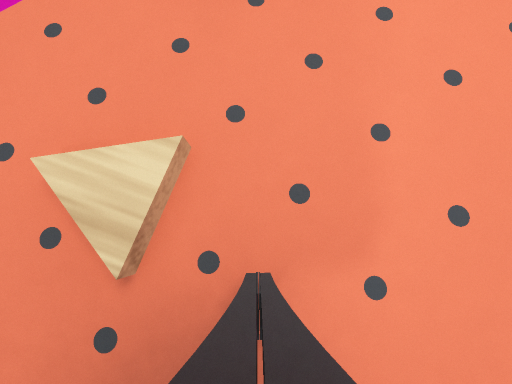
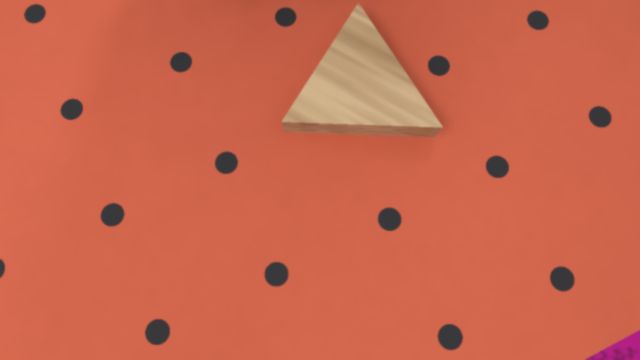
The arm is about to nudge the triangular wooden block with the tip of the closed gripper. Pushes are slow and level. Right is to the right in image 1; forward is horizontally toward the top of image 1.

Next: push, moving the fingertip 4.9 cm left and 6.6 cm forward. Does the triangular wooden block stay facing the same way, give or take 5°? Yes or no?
No
